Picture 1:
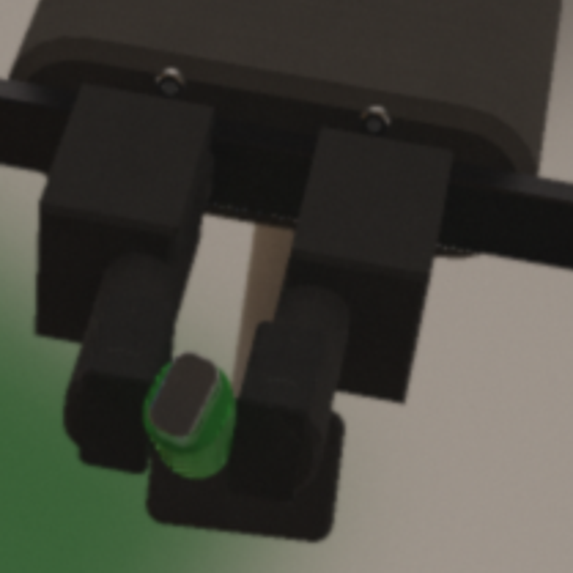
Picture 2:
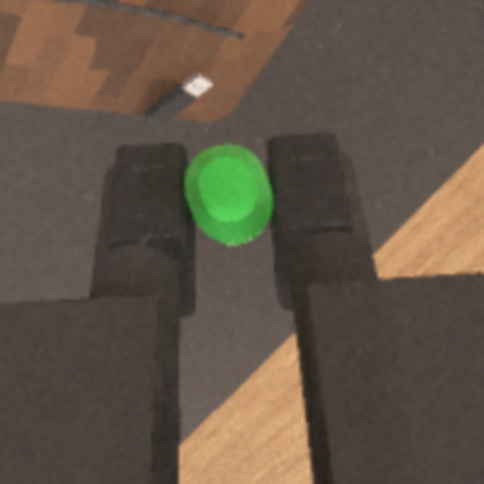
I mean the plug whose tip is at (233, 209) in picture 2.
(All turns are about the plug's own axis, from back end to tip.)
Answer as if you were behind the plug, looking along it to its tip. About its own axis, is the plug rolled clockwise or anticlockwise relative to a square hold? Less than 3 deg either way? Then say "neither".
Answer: Anticlockwise
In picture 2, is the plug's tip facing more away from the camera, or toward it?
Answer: Away
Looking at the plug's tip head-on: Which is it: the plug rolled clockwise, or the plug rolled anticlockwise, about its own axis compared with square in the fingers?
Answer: Clockwise
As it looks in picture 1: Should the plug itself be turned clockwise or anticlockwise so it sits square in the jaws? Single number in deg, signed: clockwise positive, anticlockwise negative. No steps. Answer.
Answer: -16
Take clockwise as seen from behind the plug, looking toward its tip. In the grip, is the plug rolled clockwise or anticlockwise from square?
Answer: Anticlockwise
